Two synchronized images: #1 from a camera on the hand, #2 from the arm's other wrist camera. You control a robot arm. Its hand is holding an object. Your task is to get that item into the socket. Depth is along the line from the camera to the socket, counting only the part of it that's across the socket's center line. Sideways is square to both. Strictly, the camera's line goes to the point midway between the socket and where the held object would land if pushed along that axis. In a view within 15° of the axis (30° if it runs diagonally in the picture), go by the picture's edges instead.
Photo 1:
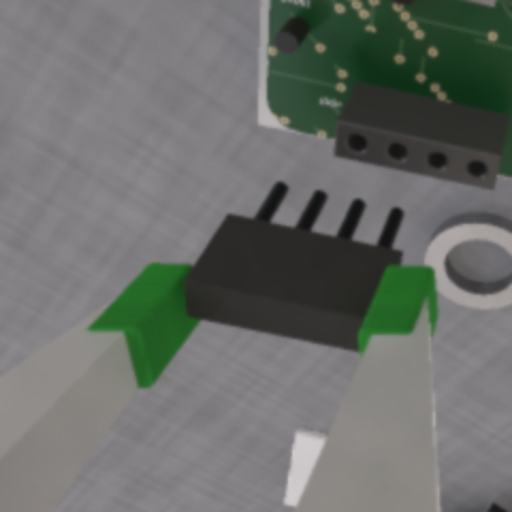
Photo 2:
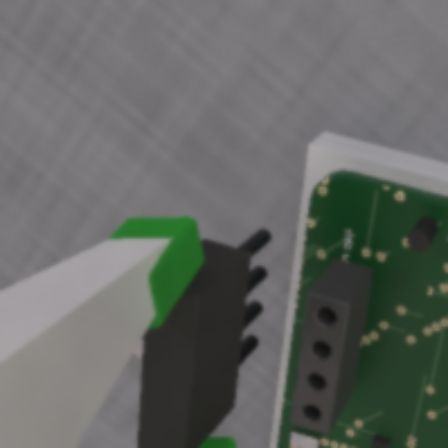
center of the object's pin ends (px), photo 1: (339, 200)
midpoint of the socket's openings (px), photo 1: (416, 157)
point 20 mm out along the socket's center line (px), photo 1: (395, 217)
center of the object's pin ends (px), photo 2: (258, 290)
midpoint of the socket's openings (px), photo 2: (318, 367)
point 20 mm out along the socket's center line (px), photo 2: (279, 423)
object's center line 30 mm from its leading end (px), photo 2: (179, 364)
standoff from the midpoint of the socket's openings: 0.0 cm
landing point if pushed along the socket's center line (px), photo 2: (259, 289)
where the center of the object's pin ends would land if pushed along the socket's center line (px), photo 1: (340, 199)

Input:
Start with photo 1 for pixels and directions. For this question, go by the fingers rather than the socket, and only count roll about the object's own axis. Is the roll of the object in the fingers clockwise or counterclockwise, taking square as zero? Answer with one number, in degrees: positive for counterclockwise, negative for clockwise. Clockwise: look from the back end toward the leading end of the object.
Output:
-13

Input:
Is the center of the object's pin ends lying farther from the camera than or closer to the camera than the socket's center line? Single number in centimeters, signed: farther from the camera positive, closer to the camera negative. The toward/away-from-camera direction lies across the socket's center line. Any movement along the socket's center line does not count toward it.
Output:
+1.7

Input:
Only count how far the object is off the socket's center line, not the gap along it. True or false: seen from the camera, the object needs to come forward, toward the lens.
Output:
True

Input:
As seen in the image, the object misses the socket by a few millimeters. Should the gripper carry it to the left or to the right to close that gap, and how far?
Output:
To the right, 11 mm

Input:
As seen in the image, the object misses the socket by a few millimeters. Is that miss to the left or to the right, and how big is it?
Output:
To the left, 11 mm

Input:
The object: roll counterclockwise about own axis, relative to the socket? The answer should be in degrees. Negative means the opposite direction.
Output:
0

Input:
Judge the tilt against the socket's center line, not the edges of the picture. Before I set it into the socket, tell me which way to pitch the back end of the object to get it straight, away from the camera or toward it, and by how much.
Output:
Toward the camera by 2°

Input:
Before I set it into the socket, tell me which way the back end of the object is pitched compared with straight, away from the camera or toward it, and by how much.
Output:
Away from the camera by 2°
